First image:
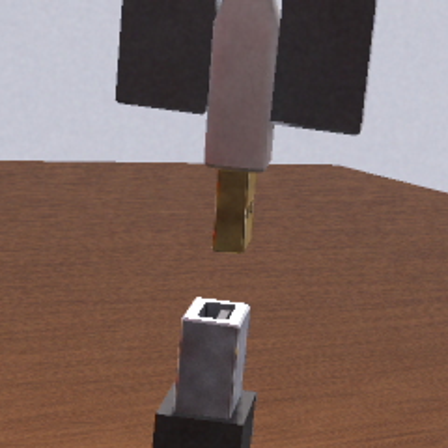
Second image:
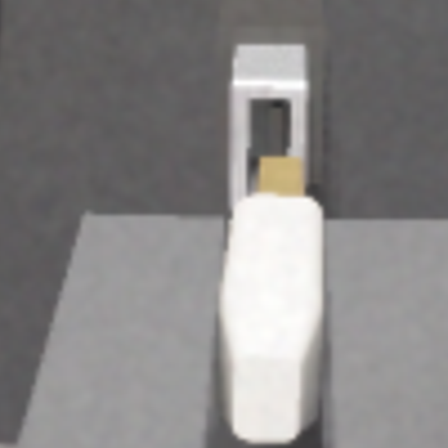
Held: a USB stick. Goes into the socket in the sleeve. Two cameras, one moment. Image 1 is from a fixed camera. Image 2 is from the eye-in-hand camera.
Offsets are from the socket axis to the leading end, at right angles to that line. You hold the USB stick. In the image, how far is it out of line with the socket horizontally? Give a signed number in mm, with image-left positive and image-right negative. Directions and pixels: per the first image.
-1.2 mm
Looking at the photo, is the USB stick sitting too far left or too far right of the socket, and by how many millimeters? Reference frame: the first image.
Too far right, 1.2 mm
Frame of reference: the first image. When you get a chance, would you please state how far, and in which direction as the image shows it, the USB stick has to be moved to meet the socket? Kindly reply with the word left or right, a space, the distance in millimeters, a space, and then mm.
left 1.2 mm
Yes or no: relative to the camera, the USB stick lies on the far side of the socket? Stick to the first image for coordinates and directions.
No
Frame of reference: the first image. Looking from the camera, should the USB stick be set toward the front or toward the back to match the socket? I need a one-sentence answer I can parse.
It should be set toward the back.
